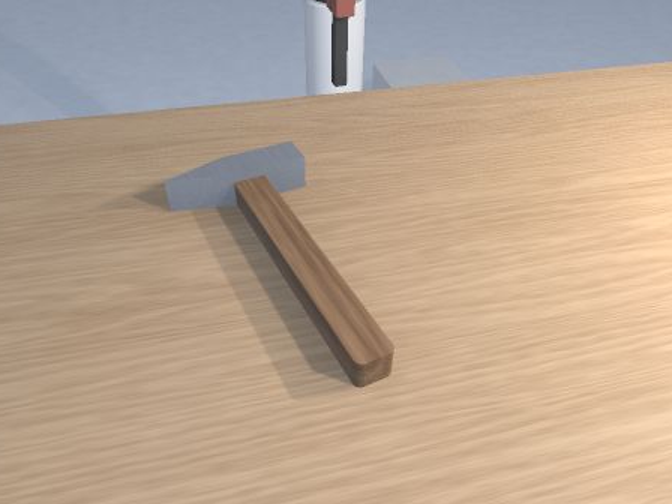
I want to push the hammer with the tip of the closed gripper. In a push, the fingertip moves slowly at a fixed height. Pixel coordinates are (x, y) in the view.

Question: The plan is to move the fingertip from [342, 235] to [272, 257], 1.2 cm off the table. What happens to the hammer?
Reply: It slides, and turns clockwise by about 20° (seen from above).
